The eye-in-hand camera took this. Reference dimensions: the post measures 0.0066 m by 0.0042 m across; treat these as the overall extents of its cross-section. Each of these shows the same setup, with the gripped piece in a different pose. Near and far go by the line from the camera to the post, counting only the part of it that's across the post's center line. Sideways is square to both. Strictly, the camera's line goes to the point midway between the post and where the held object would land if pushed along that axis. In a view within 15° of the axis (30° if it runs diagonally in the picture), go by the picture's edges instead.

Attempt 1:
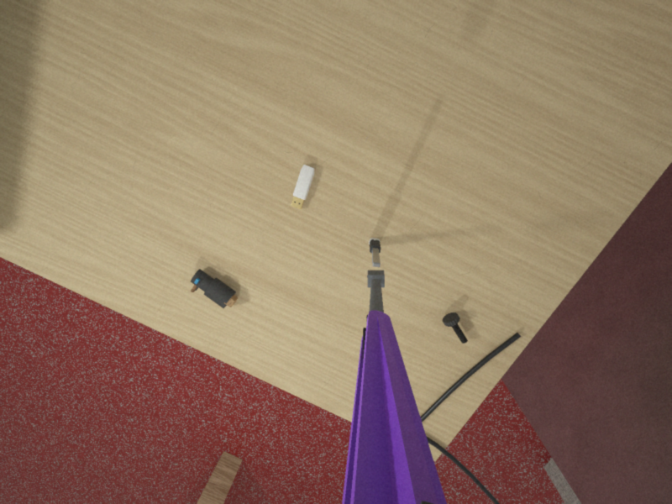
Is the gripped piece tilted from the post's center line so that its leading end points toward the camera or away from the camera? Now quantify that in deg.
Toward, 2 deg

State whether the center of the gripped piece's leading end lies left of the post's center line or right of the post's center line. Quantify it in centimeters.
Left, 0.11 cm

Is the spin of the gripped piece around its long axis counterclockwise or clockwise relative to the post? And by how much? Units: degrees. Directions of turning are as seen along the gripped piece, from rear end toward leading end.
Counterclockwise, 8 deg

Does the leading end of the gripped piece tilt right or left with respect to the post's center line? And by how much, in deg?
Right, 1 deg

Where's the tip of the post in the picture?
(376, 265)

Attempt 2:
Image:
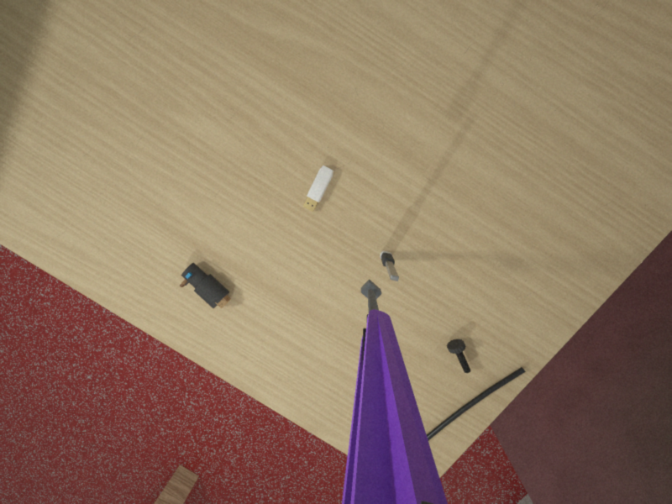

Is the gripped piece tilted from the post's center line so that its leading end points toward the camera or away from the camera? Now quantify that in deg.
Away, 2 deg

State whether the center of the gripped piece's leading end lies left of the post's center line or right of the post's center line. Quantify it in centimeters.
Left, 2.05 cm

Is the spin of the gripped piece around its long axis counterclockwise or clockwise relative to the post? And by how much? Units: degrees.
Clockwise, 28 deg

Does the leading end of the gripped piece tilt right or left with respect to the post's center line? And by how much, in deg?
Left, 1 deg

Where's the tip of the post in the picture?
(394, 278)

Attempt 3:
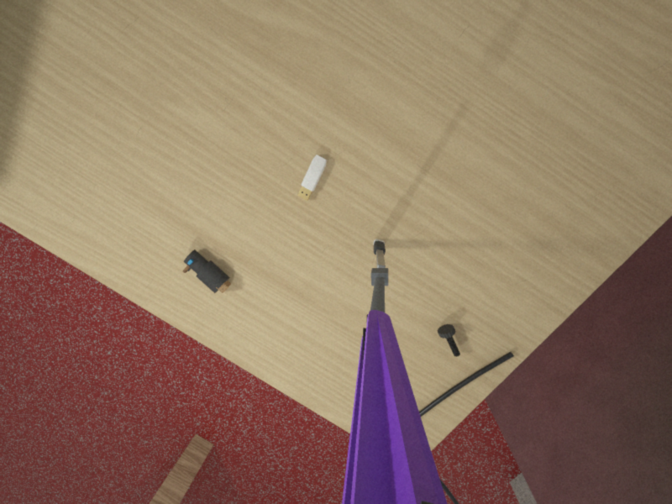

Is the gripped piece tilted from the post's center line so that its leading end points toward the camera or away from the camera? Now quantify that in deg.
Toward, 3 deg

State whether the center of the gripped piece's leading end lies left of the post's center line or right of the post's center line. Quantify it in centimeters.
Left, 0.13 cm

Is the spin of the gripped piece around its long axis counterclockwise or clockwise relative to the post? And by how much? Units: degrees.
Counterclockwise, 16 deg

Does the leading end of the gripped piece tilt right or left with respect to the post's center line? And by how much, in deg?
Right, 4 deg

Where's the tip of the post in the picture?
(381, 267)

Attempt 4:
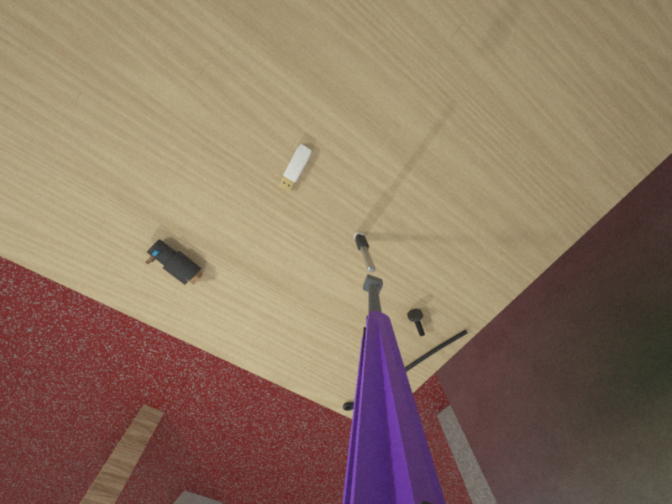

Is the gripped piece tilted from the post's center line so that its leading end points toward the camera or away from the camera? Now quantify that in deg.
Away, 12 deg

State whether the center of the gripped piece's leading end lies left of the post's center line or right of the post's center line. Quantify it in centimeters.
Left, 0.28 cm

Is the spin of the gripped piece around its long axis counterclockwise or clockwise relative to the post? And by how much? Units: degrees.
Clockwise, 2 deg

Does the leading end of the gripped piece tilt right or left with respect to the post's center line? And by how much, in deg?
Right, 5 deg

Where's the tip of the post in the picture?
(371, 270)

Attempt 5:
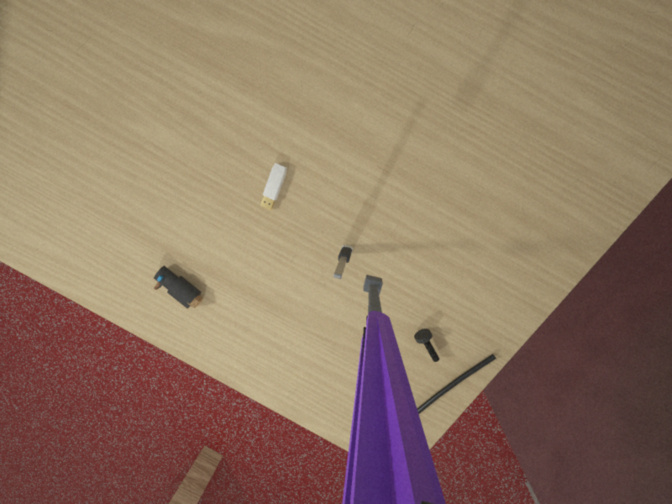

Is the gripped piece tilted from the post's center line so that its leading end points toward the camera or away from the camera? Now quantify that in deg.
Away, 2 deg

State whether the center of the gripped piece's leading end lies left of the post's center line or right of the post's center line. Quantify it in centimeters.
Right, 2.85 cm

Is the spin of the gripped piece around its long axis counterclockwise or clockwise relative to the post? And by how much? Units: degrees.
Clockwise, 4 deg

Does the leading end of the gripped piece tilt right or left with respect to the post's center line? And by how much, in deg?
Left, 2 deg

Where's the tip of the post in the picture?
(337, 276)

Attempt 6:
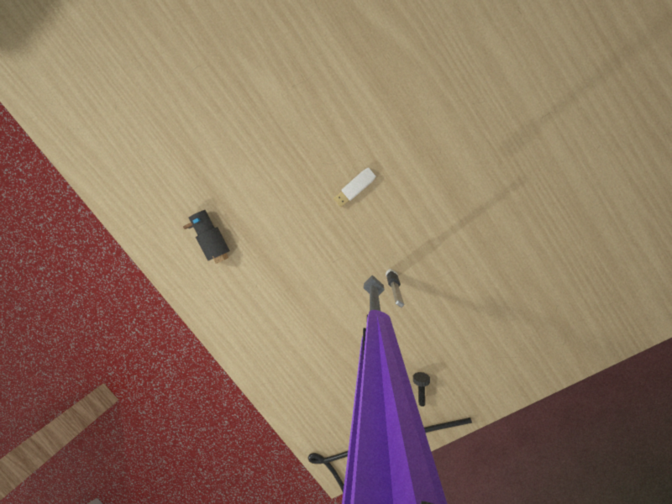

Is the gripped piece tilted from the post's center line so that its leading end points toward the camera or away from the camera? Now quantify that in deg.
0 deg

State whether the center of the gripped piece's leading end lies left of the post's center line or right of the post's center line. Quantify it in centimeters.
Left, 1.78 cm

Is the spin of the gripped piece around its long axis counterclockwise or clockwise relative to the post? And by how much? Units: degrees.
Clockwise, 8 deg

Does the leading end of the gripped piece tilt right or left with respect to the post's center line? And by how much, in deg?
0 deg

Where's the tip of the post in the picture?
(400, 304)

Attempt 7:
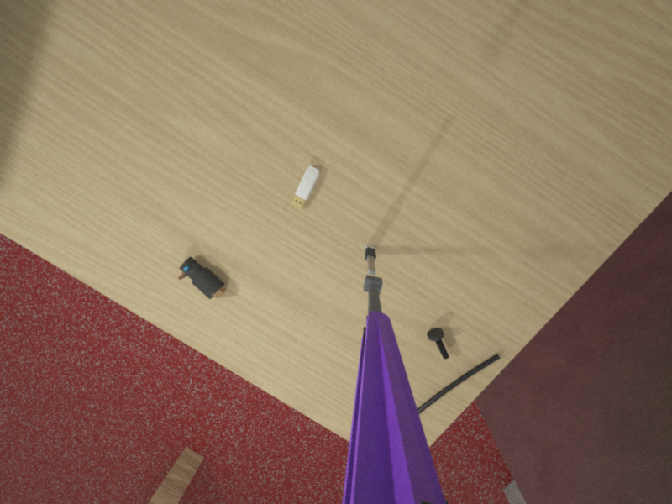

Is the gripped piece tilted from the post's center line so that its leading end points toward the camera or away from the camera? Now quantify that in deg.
0 deg

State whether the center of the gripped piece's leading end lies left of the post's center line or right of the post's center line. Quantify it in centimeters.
0.00 cm

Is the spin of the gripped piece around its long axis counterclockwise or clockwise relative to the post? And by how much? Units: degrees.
0 deg

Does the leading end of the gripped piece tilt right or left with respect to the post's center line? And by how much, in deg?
0 deg

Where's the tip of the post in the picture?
(371, 272)

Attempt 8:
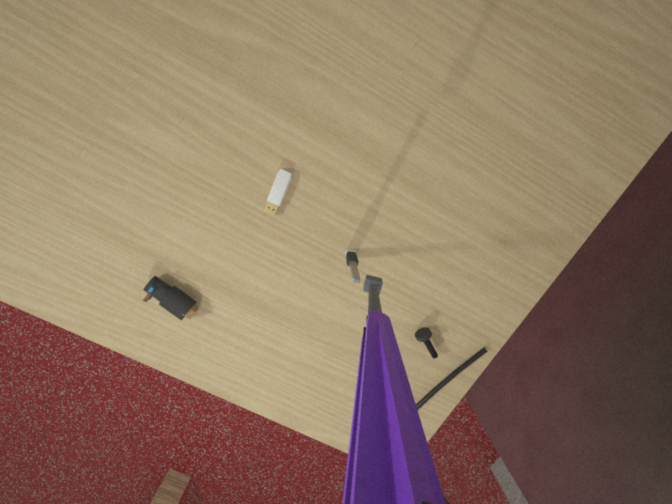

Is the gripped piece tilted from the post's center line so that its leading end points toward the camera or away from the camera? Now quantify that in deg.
Away, 2 deg

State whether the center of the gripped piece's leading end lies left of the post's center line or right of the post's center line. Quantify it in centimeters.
Right, 1.22 cm

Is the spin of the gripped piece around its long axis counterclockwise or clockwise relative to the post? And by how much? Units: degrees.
Clockwise, 3 deg

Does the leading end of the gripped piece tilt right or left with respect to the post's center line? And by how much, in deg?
Right, 5 deg

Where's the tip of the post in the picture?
(356, 280)
